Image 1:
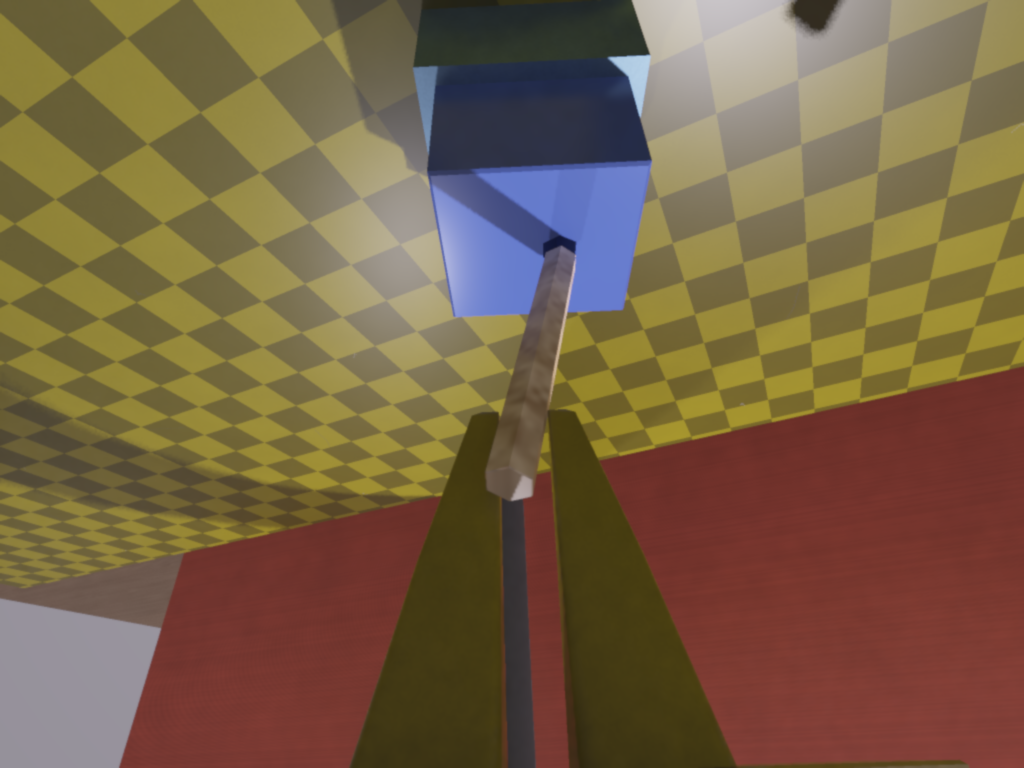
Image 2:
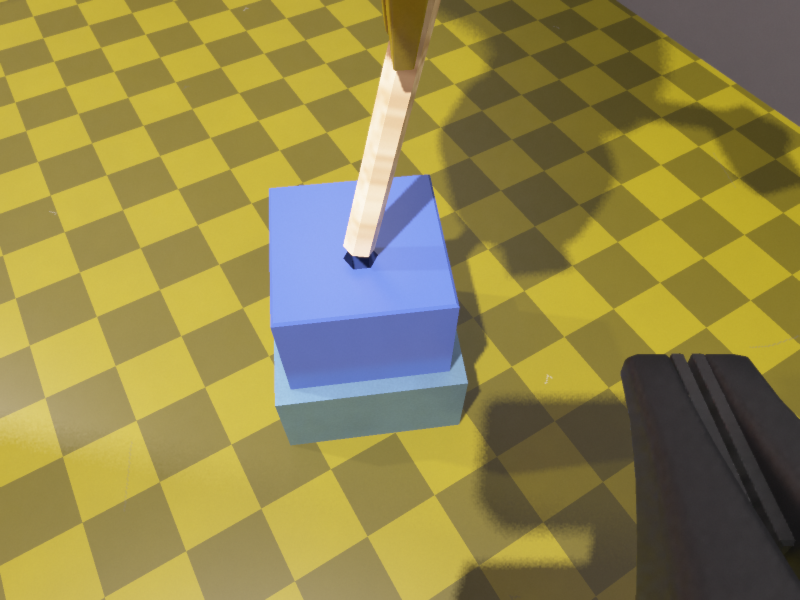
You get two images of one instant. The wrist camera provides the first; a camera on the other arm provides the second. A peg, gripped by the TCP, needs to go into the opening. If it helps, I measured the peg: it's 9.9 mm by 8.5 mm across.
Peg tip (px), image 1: (560, 261)
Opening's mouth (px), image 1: (559, 249)
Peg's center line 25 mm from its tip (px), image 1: (549, 308)
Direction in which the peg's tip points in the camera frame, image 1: [0.18, -0.64, 0.74]
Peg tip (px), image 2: (358, 248)
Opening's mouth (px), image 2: (360, 256)
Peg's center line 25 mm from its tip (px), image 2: (375, 179)
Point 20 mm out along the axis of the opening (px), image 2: (357, 213)
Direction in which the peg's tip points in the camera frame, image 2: [-0.24, 0.72, 0.65]
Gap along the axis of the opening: 4 mm
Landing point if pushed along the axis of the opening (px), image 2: (359, 256)
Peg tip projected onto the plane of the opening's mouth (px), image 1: (559, 250)
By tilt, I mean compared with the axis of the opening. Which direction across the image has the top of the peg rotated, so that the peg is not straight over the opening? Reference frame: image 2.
Right
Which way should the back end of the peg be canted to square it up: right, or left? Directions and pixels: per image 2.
It should be canted left.
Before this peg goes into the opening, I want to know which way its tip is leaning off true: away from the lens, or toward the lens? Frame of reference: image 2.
Toward the lens
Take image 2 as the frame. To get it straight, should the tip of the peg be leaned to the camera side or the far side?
Lean it 12.0° to the far side.
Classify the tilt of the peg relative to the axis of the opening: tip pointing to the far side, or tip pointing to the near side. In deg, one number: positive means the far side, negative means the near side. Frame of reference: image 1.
16.4
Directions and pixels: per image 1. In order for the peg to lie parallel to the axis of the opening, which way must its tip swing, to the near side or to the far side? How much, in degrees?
16.4° to the near side
